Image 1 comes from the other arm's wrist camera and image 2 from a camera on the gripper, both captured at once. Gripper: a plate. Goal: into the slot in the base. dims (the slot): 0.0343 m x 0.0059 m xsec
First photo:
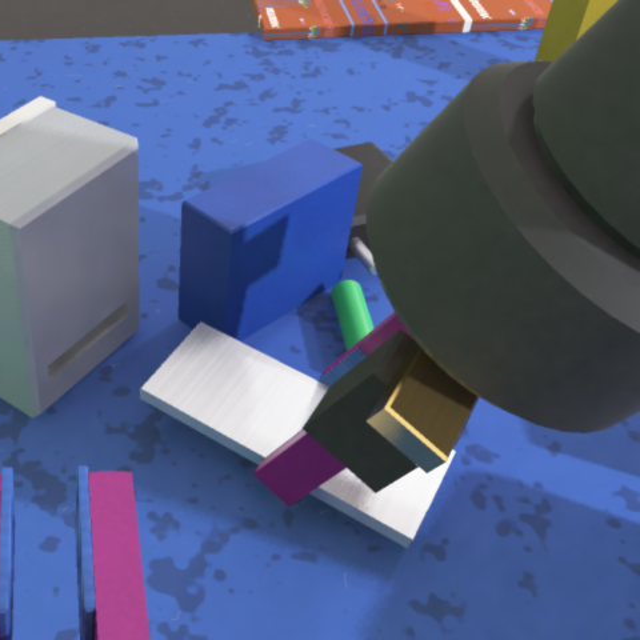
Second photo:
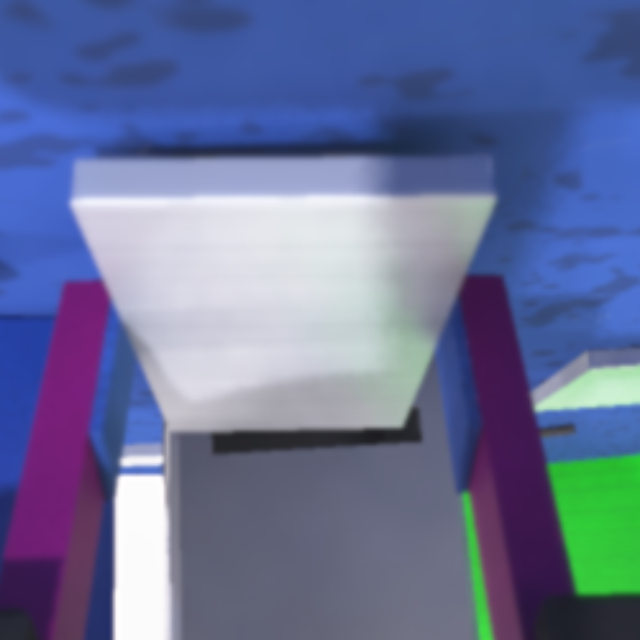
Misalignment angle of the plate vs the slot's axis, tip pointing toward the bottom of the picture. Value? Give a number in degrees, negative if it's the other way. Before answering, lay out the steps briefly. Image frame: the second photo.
Tip at [286, 416]
50 mm back along its center line: [285, 289]
If it were straight, that would be at [345, 353]
The difference has a component of 64.5 px toward the top of the picture
At about 10.42 px/mm, that's 64.5 / 10.42 = 6.2 mm
Its rear end leans asin(6.2 / 50) = 7° that way, so its tip points toward the bottom of the picture
Answer: +7
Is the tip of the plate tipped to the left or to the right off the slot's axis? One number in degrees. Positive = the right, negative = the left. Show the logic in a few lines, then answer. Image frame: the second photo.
Tip at [286, 416]
50 mm back along its center line: [285, 289]
If it were straight, that would be at [345, 353]
The difference has a component of 58.8 px to the left
At about 10.31 px/mm, that's 58.8 / 10.31 = 5.7 mm
Its rear end leans asin(5.7 / 50) = 7° that way, so its tip points to the right
Answer: +7
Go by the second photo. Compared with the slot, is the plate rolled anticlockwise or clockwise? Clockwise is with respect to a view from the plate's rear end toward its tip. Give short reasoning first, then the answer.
Across its tip, its midline runs from [171, 418] to [401, 413]
Matched to the slot, that would run from [171, 424] to [400, 407]
So it's rolled about 3° clockwise
Answer: clockwise
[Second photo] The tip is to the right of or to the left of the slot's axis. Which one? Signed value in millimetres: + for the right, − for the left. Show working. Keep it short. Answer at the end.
Tip at [286, 416], slot at [318, 429]
Gap along the axis ≈ 22.3 mm
Pushed straight in, it lands at [271, 432]
Its miss has a component of 46.8 px to the left
Scale that way ≈ 6.15 px/mm
Offset = 46.8 / 6.15 = 7.6 mm
Answer: -7.6
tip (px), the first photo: [170, 358]
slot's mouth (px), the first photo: [89, 339]
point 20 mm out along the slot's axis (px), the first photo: [146, 370]
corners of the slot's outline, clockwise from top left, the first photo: [48, 365], [127, 300], [128, 315], [49, 381]
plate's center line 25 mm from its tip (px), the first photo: [252, 402]
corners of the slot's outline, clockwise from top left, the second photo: [211, 416], [419, 405], [422, 442], [212, 454]
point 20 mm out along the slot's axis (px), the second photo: [337, 414]
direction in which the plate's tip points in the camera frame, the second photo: [-0.03, 0.51, 0.86]
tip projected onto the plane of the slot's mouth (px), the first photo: [107, 324]
